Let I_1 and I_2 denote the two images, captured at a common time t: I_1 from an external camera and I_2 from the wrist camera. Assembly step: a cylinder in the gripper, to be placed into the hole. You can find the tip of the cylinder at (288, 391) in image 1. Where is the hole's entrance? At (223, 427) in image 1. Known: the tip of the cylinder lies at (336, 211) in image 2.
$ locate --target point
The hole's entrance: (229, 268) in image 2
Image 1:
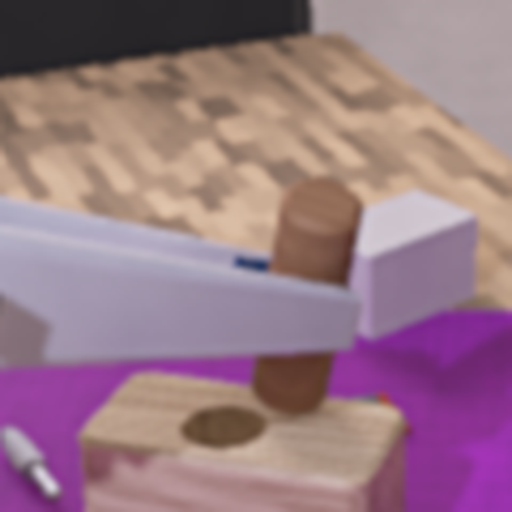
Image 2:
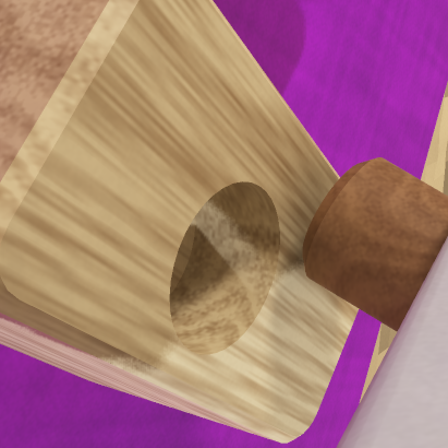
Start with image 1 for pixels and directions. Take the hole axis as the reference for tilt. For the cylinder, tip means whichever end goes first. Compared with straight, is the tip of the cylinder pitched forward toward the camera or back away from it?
The tip is pitched back away from the camera.

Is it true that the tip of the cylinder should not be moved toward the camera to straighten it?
No

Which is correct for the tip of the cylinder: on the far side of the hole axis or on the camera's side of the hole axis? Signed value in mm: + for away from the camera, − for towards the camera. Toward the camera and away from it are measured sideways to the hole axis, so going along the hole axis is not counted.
9.9

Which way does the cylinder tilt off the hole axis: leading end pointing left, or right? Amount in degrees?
left, 8 degrees

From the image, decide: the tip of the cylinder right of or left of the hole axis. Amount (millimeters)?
right, 17.7 mm

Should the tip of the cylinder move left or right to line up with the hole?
left
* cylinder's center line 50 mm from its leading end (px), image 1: (313, 254)
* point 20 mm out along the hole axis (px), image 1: (220, 360)
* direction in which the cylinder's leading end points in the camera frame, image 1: [-0.15, 0.77, 0.62]
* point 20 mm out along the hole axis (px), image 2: (365, 304)
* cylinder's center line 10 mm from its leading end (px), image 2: (392, 245)
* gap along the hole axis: 4.3 mm
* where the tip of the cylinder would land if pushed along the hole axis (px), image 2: (311, 205)
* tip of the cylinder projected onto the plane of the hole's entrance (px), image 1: (289, 405)
